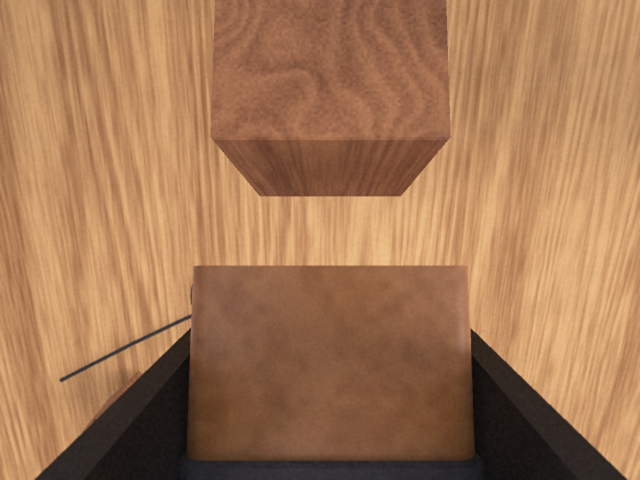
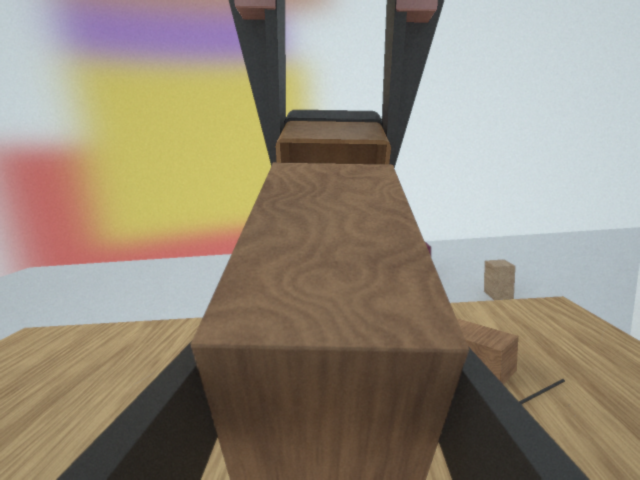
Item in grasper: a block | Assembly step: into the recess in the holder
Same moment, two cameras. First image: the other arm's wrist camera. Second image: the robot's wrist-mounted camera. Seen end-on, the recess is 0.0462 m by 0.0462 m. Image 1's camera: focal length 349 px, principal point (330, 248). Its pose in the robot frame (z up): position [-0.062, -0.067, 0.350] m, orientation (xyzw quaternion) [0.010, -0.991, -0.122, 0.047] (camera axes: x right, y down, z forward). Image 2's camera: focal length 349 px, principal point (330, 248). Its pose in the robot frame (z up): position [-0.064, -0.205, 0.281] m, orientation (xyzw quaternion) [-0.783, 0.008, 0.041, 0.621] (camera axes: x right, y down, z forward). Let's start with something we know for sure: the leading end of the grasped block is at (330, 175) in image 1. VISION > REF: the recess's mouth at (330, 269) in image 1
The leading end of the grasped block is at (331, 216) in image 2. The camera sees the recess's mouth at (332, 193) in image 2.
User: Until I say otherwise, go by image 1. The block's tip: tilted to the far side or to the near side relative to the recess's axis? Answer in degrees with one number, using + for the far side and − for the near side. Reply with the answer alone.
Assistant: 0
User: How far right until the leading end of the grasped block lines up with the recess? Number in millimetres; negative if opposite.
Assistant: 0.0
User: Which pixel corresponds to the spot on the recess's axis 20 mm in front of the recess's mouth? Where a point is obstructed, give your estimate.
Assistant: (330, 189)
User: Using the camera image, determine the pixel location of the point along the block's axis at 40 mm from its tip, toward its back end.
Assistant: (330, 25)
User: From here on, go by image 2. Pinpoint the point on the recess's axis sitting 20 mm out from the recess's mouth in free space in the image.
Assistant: (332, 212)
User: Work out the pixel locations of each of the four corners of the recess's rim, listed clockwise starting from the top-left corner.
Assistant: (279, 142), (387, 144), (377, 236), (285, 235)
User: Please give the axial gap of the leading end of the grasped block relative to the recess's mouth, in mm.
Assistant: 23.7 mm
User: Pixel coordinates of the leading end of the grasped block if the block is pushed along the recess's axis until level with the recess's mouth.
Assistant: (332, 193)
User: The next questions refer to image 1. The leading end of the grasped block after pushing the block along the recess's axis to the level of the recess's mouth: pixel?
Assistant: (330, 269)
